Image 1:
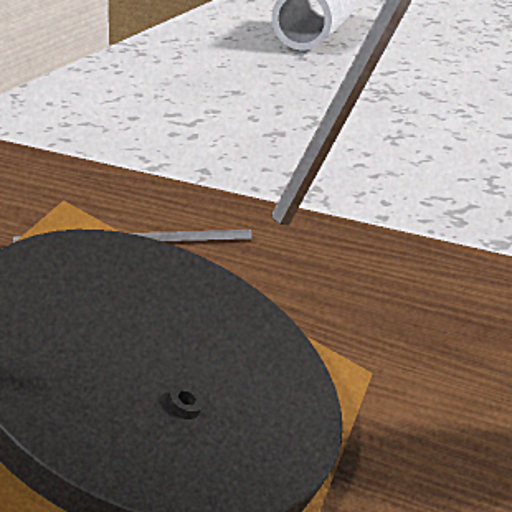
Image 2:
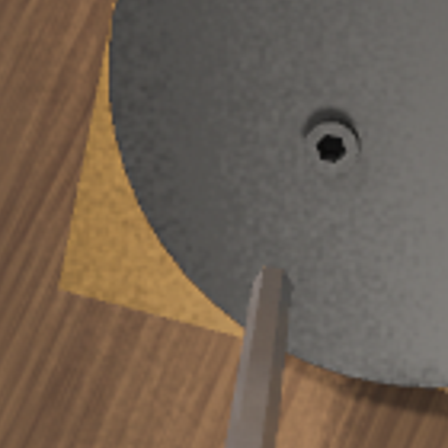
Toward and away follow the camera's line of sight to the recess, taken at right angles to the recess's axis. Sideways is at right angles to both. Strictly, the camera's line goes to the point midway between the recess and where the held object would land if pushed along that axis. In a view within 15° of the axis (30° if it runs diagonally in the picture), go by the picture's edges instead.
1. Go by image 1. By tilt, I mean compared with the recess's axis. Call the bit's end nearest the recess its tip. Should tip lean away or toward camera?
away
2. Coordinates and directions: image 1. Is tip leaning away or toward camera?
toward
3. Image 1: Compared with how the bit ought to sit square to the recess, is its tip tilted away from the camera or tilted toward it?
Toward it
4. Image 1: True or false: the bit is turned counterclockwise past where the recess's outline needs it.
True
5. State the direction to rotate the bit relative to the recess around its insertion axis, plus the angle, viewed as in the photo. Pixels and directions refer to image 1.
clockwise, 11°
